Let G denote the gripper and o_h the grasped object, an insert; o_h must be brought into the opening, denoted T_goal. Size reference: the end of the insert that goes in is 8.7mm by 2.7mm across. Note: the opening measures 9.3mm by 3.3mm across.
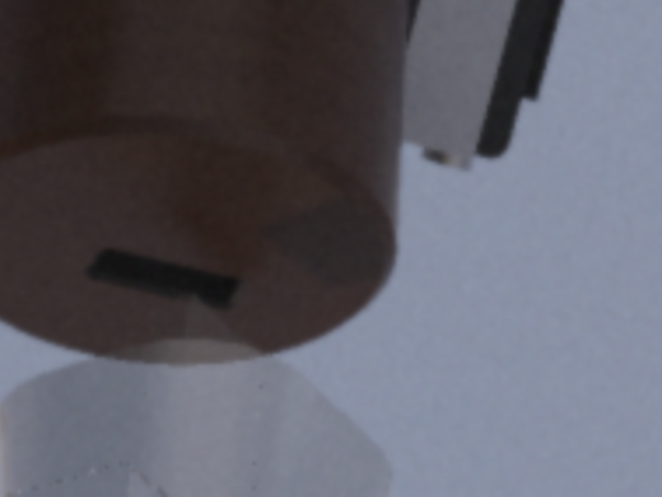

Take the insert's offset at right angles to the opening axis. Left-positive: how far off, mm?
-2.9 mm
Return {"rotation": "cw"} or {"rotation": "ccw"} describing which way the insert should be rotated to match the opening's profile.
{"rotation": "ccw"}
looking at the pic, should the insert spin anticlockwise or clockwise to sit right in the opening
anticlockwise
